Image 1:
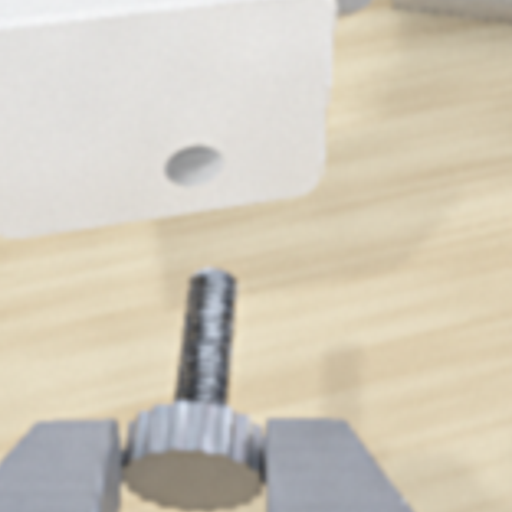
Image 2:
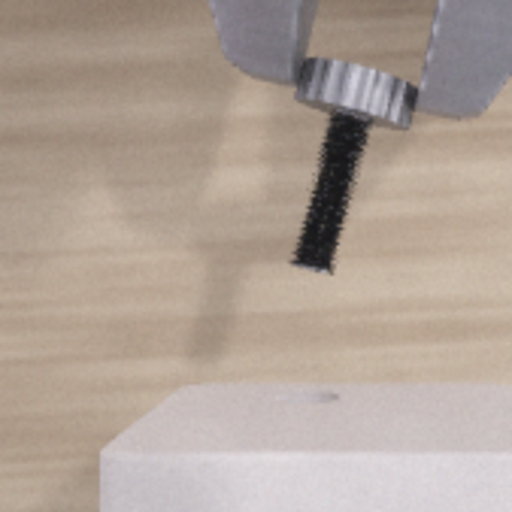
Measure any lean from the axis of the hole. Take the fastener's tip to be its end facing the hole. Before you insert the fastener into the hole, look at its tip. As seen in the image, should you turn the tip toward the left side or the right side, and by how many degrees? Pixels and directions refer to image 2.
The right side, 14.7 degrees

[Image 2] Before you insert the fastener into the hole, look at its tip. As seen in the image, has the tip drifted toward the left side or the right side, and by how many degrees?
The left side, 14.7 degrees

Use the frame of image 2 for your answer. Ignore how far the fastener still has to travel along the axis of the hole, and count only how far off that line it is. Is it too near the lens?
No

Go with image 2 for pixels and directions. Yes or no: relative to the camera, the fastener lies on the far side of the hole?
Yes

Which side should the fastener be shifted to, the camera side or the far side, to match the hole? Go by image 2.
The camera side, 3 mm.
